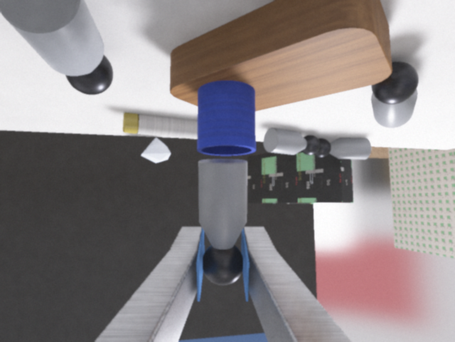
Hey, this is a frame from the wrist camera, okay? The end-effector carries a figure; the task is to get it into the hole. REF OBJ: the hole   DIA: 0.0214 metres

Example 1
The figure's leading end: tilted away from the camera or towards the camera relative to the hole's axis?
Towards
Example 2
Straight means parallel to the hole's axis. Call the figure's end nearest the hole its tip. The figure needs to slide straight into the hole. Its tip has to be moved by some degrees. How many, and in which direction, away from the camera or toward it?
13 degrees, away from the camera.
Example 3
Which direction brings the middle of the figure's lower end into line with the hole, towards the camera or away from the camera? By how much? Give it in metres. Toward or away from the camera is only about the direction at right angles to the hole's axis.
Hard to tell from this view: probably between 0.008 m towards and 0.002 m away. I'd look again from closer, or from another side.
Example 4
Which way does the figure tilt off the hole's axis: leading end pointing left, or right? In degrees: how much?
0°
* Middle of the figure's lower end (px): (223, 160)
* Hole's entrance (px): (226, 150)
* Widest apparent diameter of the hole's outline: 50 px
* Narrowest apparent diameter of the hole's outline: 9 px
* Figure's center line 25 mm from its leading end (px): (222, 217)
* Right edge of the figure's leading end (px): (246, 160)
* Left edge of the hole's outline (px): (201, 150)
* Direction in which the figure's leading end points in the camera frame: [0.00, -0.99, -0.13]
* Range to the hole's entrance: 12.4 cm
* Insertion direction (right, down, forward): [0.00, -0.99, 0.11]
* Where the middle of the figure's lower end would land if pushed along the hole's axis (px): (223, 151)
